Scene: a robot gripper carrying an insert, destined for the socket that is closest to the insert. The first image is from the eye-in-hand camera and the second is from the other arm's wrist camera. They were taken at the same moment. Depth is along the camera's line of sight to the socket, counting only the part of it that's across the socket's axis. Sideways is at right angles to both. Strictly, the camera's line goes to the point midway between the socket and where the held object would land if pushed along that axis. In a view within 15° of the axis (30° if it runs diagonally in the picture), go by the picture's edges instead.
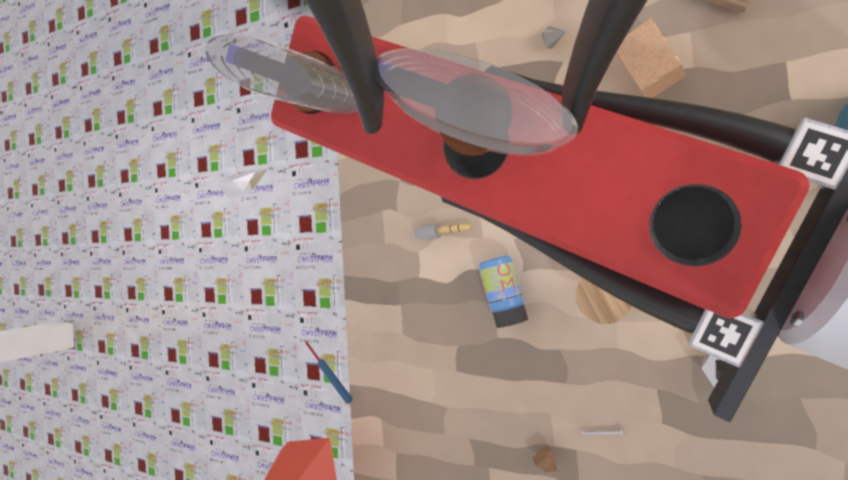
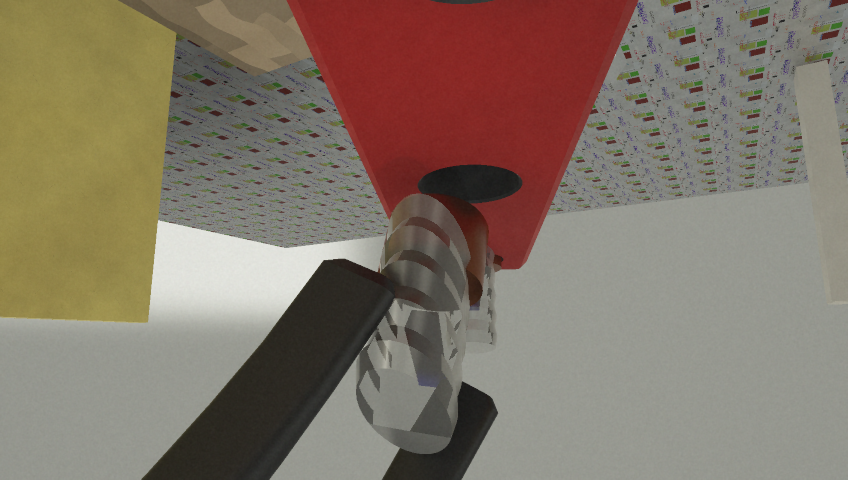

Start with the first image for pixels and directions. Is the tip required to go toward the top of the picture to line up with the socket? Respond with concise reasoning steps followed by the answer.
Tip at (473, 120), socket at (475, 143)
Gap along the axis ≈ 8.8 mm
Pushed straight in, it lands at (482, 123)
Its miss has a component of 21.1 px toward the top of the picture
Scale that way ≈ 3.07 px/mm
Offset = 21.1 / 3.07 = 6.9 mm
So: No

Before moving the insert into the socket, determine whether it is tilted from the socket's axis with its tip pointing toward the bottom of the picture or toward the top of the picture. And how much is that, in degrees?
Down, 6°

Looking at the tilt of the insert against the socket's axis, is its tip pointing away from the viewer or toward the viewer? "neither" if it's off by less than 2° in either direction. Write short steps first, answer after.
Tip at (473, 120)
30 mm back along its center line: (473, 105)
If it were straight, that would be at (434, 106)
The difference has a component of 34.4 px toward the viewer
At about 3.47 px/mm, that's 34.4 / 3.47 = 9.9 mm
Its rear end leans asin(9.9 / 30) = 19° that way, so its tip points away from the viewer
So: Away

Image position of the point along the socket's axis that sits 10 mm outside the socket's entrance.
(464, 141)

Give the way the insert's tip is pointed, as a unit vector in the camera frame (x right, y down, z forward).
[0.09, -0.09, 0.99]

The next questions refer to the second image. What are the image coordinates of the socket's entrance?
(469, 185)

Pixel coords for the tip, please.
(439, 223)

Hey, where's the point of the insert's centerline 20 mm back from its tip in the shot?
(426, 302)

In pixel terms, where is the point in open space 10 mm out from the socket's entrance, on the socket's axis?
(470, 227)

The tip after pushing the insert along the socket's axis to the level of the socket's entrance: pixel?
(439, 187)
